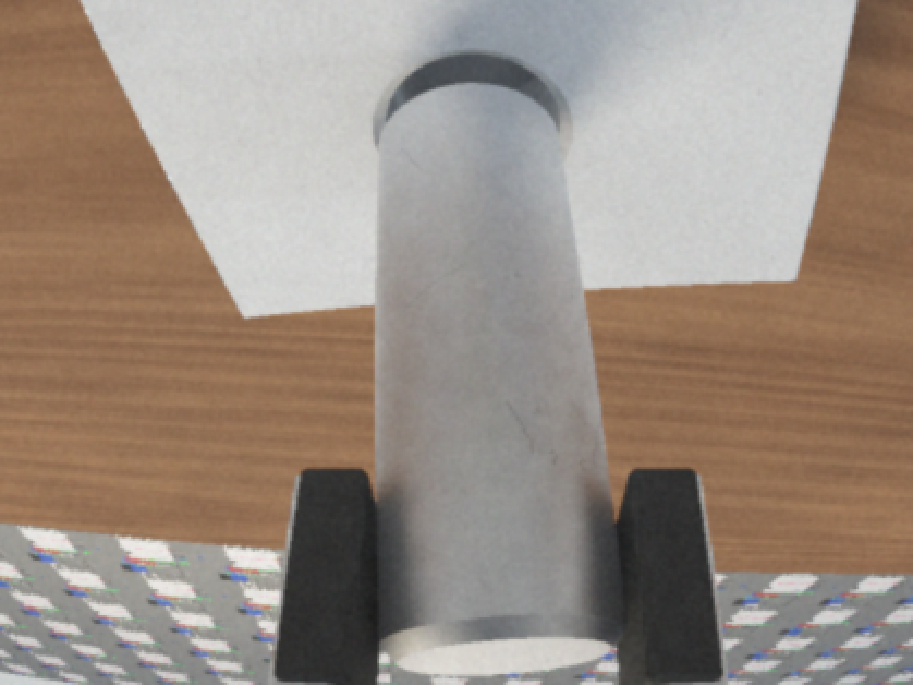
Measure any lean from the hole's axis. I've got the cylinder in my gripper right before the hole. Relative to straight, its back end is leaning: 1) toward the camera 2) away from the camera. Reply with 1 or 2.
2

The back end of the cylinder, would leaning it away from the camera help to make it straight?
No

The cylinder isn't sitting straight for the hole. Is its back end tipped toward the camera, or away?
Away

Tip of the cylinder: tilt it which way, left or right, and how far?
5° to the right

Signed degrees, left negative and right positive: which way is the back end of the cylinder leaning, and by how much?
+5°

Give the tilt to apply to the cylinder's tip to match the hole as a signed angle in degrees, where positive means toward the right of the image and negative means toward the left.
+5°

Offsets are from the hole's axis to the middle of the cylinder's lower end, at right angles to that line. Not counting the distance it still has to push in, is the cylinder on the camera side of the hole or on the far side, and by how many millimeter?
On the camera side, 1 mm.

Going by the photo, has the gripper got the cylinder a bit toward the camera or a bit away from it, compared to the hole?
A bit toward the camera, 1 mm.
